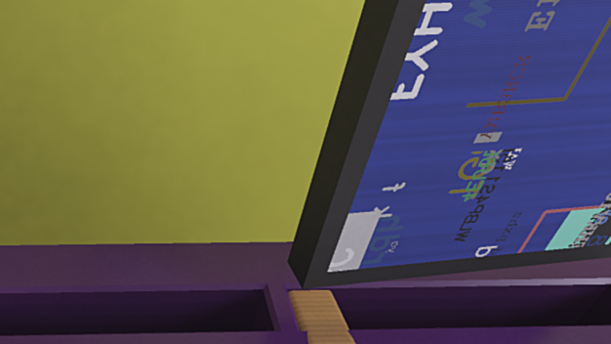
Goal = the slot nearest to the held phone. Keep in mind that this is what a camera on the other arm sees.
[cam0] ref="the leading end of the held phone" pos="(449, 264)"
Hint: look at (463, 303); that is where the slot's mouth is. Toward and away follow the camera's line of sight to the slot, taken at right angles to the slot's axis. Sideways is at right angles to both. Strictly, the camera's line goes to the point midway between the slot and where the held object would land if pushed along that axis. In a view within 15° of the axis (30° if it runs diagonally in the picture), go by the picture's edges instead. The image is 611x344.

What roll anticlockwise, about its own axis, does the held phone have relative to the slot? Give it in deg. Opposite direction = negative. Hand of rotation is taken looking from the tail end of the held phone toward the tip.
7

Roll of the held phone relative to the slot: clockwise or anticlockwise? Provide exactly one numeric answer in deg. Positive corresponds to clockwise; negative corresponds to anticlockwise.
-7
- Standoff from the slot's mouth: 6.8 mm
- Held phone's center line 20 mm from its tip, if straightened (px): (499, 179)

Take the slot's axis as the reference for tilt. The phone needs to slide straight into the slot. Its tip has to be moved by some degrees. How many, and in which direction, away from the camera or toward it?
2 degrees, away from the camera.

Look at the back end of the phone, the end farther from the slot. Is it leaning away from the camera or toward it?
Away
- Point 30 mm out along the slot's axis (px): (543, 178)

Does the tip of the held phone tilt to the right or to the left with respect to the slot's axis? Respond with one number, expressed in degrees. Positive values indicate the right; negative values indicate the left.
1

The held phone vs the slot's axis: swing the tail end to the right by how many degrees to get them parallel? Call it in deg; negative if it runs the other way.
1

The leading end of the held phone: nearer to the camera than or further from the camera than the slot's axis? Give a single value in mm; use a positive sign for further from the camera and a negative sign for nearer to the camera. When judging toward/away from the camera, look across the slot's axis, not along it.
0.5

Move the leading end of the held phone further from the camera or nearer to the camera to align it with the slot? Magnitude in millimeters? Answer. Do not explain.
0.5 mm nearer
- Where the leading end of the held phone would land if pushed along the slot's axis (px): (435, 288)
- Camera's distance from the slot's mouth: 13.7 cm
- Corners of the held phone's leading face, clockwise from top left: (294, 270), (581, 241), (600, 258), (304, 288)
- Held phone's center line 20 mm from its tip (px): (498, 176)

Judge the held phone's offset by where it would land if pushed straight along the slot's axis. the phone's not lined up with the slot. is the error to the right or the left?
to the left

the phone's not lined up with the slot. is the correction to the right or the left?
to the right
